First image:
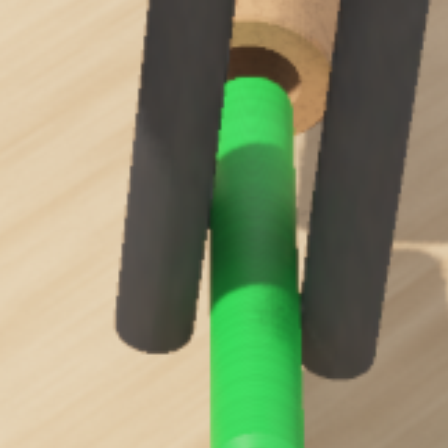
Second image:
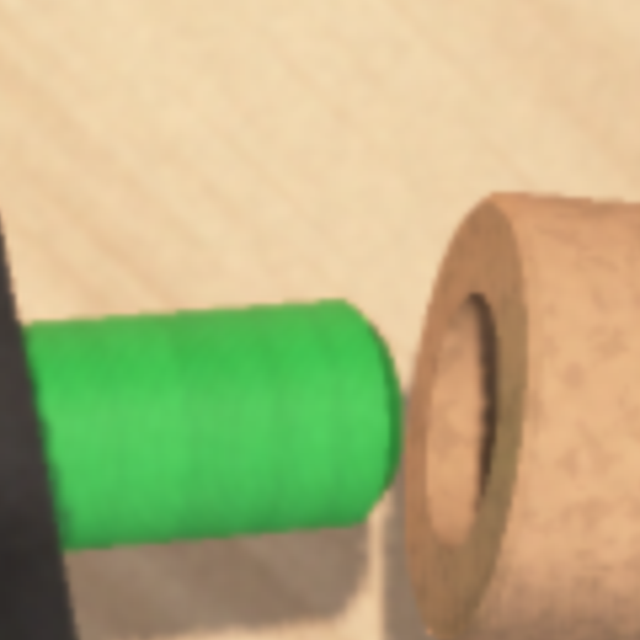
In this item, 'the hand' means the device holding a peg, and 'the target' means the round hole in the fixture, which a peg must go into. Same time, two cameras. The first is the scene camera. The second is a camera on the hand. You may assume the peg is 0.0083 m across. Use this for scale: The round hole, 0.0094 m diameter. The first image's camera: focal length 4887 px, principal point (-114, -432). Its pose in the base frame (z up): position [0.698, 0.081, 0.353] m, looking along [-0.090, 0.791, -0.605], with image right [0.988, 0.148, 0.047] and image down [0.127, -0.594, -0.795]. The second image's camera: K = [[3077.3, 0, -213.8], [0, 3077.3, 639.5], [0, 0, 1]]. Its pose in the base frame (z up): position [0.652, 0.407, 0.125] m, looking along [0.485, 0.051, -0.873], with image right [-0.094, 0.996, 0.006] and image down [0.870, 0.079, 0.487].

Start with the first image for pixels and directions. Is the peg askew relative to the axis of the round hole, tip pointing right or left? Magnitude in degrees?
5° left
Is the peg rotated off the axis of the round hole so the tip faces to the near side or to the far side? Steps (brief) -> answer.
If it were straight, the peg would be seen about 43° from end-on
It's seen about 32° from end-on
Its rear end leans 43 - 32 = 11° to the near side, so its tip points to the far side
=> far side
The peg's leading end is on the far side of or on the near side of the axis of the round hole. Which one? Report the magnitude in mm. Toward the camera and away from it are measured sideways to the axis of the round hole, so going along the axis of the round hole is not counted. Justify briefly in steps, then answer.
The first image: tip at (250, 107), round hole at (253, 81)
The second image: tip at (369, 410), round hole at (461, 422)
Let g be the gap along the axis, d the offset away from the first image's camera, and s the offset to the right in the first image
s ≈ 0.1 mm
In the first image it looks 2.6 mm out along the axis: 0.68 g + 0.73 d = 2.6
In the second image it looks 3.3 mm out along the axis: 0.97 g + 0.23 d + 0.11 s = 3.3
Solving: g = 3.3 mm, d = 0.5 mm
=> 0.5 mm to the far side
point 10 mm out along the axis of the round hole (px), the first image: (244, 151)
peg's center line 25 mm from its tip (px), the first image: (253, 249)
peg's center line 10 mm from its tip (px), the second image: (105, 432)
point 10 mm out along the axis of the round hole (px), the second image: (188, 399)
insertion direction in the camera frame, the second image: [1.00, 0.08, 0.05]
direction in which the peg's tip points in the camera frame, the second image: [0.98, -0.09, 0.19]
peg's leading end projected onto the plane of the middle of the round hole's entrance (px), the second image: (458, 418)
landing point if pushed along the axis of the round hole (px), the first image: (253, 85)
